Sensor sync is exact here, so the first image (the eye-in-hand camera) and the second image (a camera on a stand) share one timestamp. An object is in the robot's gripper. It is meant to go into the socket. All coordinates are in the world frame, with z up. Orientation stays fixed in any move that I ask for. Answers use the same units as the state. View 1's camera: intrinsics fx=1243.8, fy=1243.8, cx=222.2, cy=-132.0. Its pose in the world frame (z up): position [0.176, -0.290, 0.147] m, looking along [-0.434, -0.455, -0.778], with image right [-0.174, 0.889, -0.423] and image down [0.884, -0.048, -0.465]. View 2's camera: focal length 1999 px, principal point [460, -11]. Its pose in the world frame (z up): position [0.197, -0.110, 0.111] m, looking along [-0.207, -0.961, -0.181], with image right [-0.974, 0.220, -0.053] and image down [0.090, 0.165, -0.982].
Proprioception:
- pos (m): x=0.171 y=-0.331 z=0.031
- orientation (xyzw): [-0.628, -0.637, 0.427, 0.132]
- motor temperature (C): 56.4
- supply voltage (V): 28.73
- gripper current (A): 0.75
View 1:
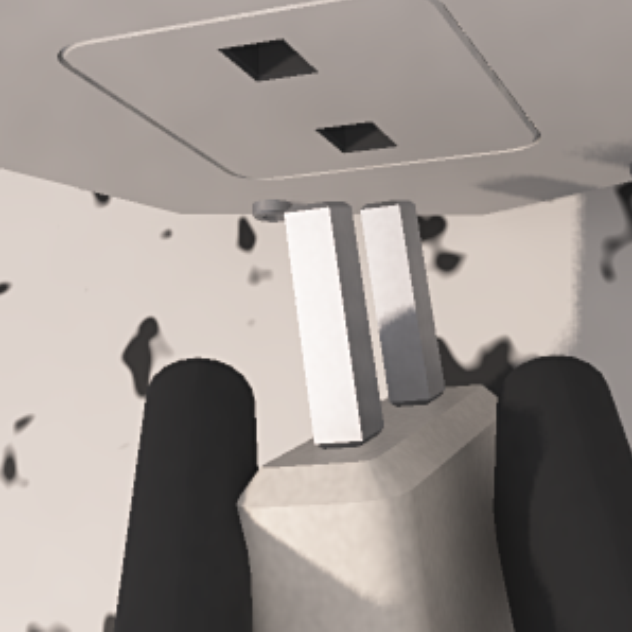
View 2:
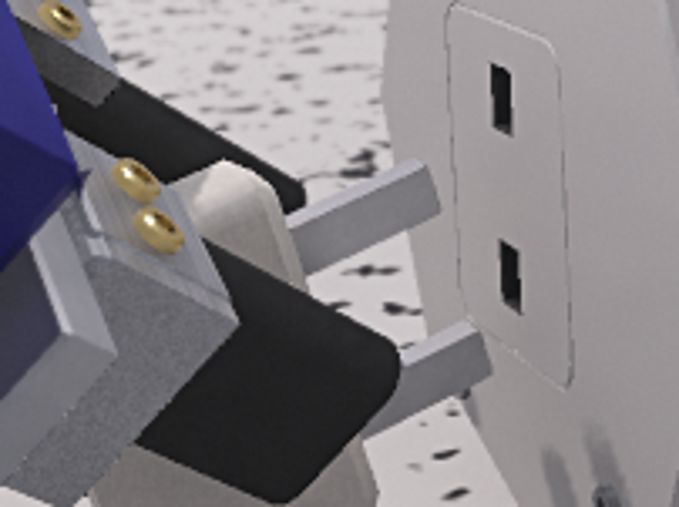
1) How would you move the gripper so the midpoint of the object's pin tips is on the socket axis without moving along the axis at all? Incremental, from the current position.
x=0.000 y=-0.001 z=0.008
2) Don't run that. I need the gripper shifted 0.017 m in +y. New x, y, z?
x=0.171 y=-0.314 z=0.031
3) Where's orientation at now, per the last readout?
[-0.628, -0.637, 0.427, 0.132]
